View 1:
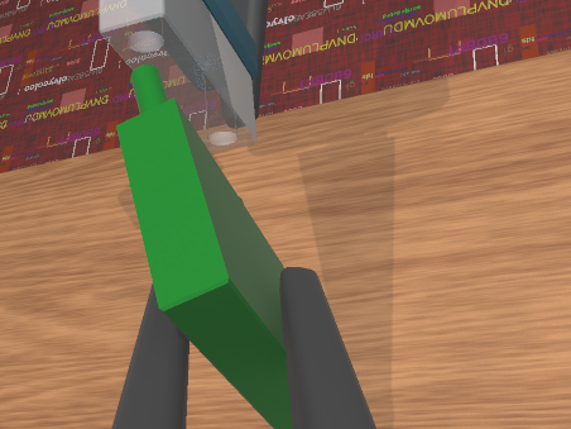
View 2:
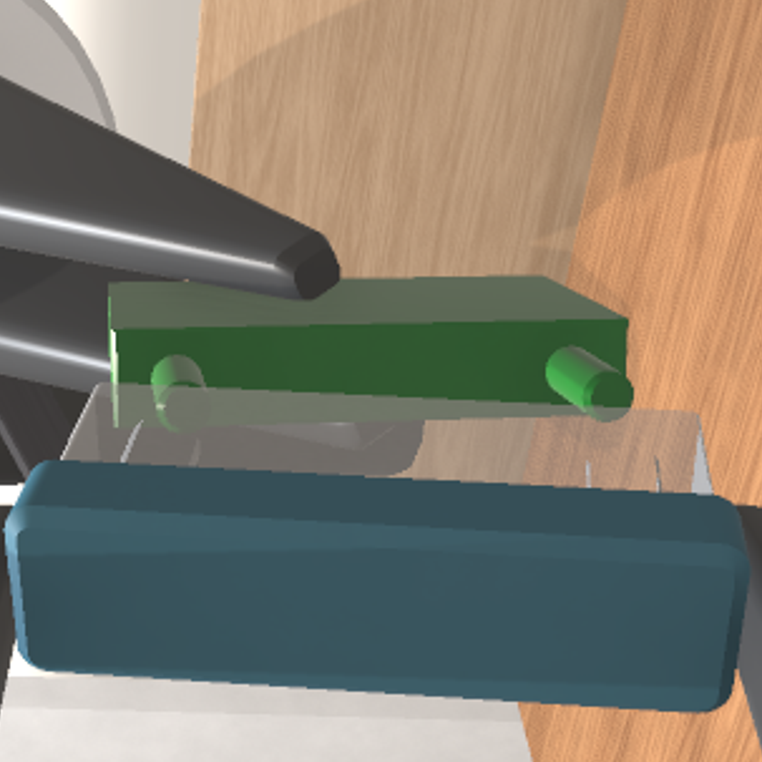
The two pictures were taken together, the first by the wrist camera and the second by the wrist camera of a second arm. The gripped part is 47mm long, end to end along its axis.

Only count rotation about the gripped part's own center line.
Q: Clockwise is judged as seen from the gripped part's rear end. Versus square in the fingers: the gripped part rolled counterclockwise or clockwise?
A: Counterclockwise
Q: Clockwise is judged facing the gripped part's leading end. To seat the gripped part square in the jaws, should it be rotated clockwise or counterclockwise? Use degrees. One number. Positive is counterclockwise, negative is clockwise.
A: 23
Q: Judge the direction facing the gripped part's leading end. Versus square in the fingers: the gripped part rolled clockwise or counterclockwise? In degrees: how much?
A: Clockwise, 23 deg
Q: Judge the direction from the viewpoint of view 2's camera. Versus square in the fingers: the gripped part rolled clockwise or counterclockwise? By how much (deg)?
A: Clockwise, 23 deg
